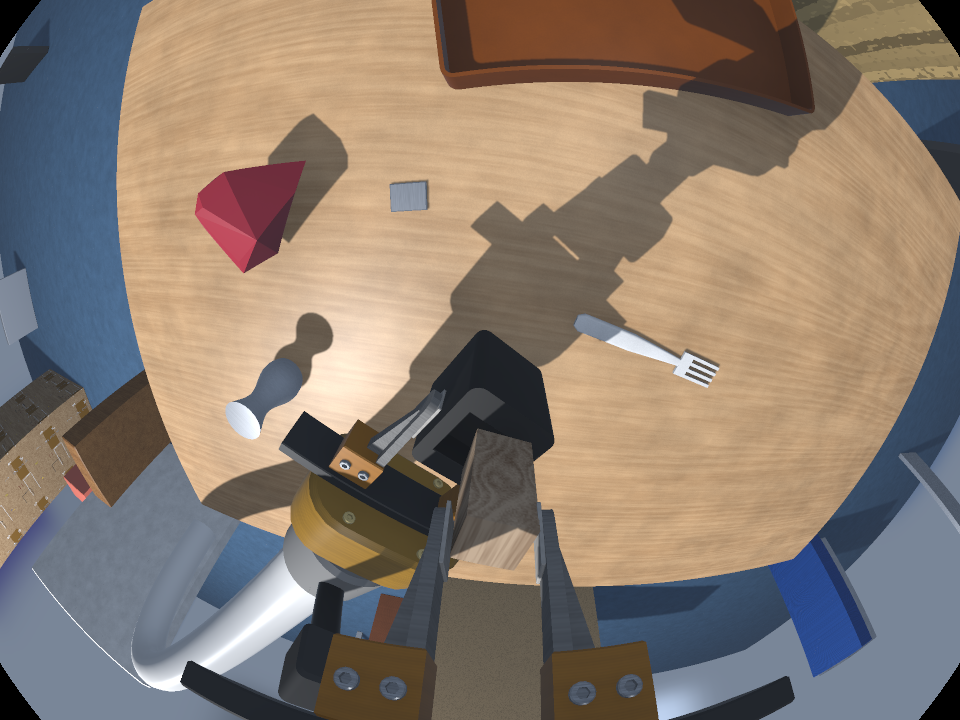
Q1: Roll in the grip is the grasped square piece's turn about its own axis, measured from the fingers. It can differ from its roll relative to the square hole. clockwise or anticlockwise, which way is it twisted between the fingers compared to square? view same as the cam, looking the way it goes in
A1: clockwise
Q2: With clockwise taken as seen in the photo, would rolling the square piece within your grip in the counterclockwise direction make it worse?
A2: No
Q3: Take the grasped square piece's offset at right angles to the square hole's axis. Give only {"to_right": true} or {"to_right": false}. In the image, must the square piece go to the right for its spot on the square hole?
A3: {"to_right": false}
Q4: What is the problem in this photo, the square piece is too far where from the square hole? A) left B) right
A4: B
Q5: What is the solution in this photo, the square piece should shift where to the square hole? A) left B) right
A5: A
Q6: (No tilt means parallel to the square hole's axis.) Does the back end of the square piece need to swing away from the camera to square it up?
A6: Yes
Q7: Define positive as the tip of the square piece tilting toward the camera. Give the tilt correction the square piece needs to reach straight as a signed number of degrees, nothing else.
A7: 6
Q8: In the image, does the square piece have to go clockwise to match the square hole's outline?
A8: Yes.
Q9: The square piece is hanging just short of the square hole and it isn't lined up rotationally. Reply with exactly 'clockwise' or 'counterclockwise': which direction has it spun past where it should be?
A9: counterclockwise
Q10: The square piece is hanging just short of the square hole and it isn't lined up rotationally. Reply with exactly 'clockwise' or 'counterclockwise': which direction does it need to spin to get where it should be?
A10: clockwise
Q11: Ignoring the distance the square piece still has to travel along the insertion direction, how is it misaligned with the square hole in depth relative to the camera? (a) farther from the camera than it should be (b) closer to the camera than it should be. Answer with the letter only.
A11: a
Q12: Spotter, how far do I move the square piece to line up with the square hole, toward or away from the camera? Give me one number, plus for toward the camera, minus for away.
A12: +1 mm
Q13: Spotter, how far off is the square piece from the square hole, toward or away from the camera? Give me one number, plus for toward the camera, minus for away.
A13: -1 mm
